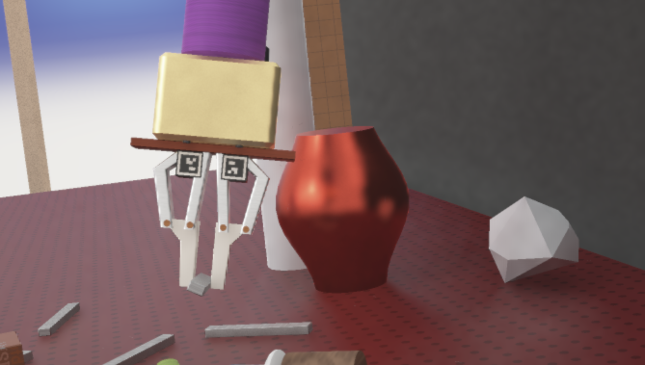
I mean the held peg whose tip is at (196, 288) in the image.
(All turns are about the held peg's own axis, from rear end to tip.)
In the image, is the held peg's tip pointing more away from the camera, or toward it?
toward
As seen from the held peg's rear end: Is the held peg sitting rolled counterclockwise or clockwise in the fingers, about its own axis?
counterclockwise
